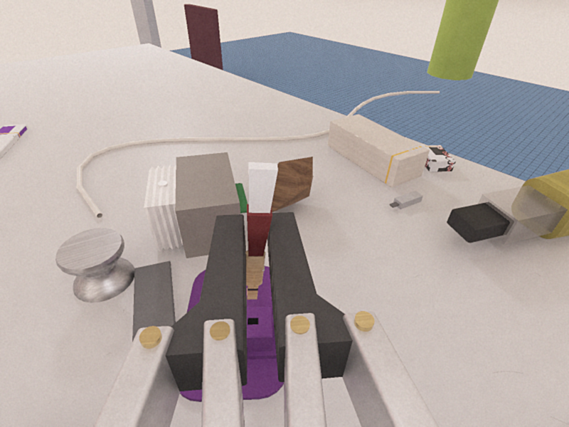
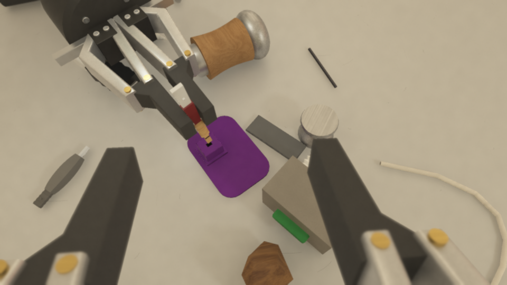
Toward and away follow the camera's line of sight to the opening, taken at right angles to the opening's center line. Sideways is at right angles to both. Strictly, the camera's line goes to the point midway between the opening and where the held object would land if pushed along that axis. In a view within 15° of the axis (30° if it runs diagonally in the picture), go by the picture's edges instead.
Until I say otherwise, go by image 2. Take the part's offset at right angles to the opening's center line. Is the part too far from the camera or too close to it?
Too close to the camera, by 3.5 mm.

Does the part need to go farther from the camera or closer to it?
Farther from the camera, by 3.5 mm.

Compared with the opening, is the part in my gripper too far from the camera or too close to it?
It's too close to the camera.

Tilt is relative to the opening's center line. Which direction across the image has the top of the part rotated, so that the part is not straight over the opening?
Left

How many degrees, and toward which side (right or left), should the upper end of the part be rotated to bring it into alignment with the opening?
7° to the right

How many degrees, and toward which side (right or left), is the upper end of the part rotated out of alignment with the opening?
7° to the left

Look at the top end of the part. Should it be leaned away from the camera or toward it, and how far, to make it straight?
Toward the camera, 4 degrees

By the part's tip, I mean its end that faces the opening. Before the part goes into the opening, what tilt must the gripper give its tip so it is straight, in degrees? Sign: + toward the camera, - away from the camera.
-4°

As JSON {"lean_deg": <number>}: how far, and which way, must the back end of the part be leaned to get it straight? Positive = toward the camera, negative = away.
{"lean_deg": 4}

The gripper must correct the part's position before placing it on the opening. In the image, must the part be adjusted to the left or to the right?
To the left

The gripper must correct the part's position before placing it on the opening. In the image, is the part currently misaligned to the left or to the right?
To the right
